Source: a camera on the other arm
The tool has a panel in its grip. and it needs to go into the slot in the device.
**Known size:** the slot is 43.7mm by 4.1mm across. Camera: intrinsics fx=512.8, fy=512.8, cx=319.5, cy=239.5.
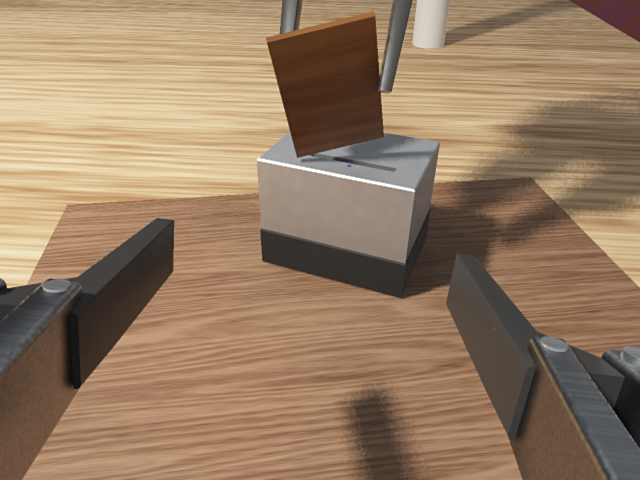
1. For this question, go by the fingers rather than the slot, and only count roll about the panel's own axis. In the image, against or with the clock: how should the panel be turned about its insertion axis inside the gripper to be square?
with the clock

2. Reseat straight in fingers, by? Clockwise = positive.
+18°

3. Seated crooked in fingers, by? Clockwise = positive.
-18°

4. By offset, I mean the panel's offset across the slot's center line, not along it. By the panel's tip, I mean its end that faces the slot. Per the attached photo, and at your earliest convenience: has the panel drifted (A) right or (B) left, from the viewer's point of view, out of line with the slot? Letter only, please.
B

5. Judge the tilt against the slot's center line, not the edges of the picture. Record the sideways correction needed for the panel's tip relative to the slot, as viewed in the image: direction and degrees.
Left, 8°

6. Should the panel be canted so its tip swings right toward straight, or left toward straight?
Left

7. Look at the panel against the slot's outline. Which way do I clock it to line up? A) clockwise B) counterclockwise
A

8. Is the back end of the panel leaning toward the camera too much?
Yes

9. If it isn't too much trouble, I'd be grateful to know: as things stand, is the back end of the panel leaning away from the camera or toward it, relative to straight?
Toward

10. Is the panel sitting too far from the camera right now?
Yes

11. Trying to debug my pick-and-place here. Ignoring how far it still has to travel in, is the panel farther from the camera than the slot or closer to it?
Farther

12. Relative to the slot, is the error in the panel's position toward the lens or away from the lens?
Away from the lens
